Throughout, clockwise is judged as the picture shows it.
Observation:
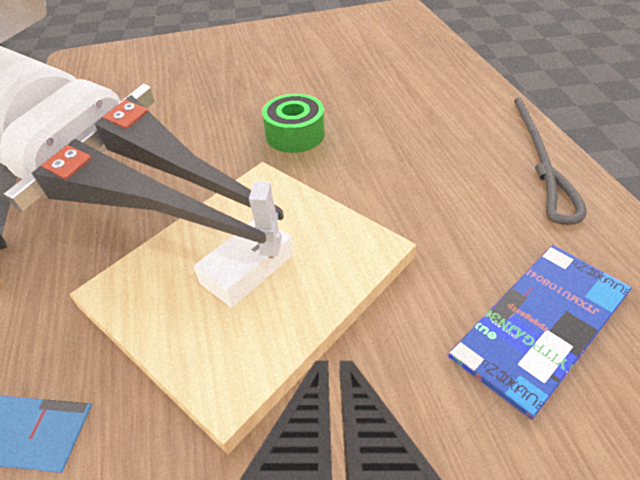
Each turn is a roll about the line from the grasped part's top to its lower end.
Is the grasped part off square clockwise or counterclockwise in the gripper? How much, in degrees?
Counterclockwise, 23°
